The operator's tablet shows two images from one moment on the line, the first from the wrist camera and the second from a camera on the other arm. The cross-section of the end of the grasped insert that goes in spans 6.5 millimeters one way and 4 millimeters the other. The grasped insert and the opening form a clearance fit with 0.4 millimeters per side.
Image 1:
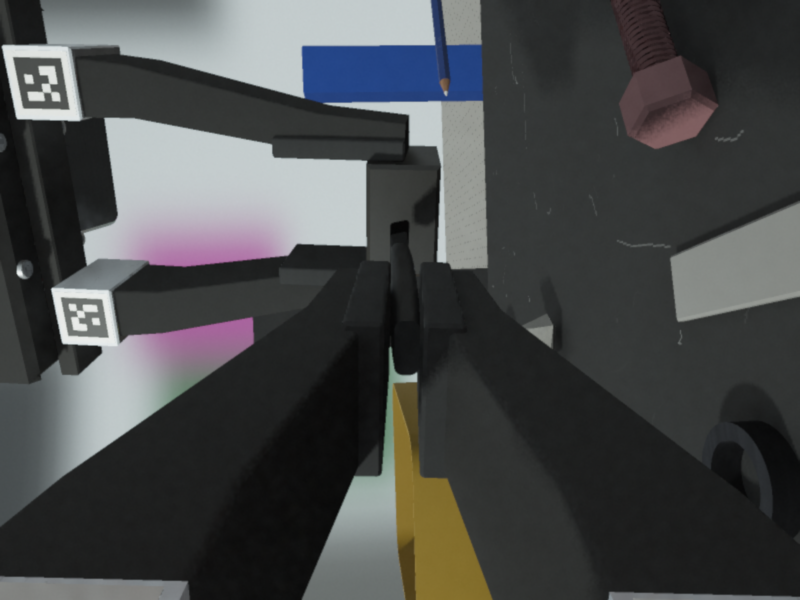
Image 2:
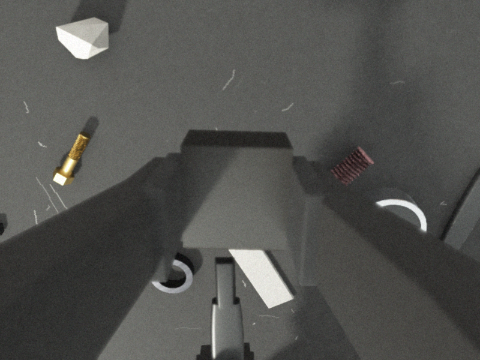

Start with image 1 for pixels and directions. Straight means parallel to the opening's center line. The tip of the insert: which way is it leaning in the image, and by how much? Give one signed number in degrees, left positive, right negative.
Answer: 2°
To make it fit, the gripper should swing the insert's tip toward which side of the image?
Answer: Right
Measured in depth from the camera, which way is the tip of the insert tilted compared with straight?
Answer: Away from the camera
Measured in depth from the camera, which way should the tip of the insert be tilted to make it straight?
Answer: Toward the camera
